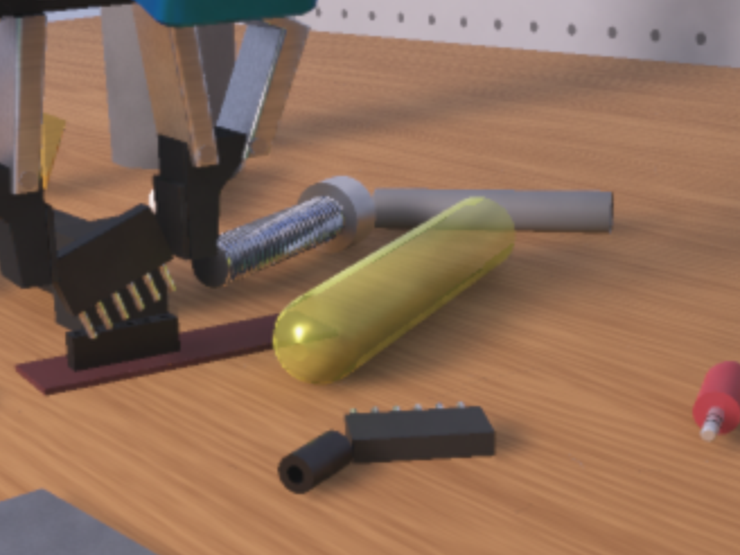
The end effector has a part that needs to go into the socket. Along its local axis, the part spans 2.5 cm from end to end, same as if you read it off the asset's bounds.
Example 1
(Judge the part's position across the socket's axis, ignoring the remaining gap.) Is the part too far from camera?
No

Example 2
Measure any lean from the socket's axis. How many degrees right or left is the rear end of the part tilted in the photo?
19° left.

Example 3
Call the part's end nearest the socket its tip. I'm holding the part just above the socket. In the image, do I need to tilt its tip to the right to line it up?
No

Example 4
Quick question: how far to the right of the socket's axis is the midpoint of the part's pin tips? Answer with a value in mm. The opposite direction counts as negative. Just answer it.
3.3

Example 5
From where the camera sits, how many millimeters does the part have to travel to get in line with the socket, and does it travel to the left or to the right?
3.3 mm, to the left

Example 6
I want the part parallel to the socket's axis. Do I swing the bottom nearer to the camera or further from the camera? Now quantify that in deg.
7 degrees nearer

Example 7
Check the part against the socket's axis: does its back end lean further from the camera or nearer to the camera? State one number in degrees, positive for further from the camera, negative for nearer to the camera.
-7

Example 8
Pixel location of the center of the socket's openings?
(122, 324)

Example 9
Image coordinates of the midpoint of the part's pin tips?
(133, 313)

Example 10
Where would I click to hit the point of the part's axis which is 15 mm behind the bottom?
(111, 265)

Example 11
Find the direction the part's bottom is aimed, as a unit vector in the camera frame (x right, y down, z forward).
[0.38, 0.84, 0.38]

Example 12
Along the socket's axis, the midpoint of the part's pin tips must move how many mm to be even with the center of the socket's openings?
4.9 mm

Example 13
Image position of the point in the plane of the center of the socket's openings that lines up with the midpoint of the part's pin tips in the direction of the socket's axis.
(134, 330)
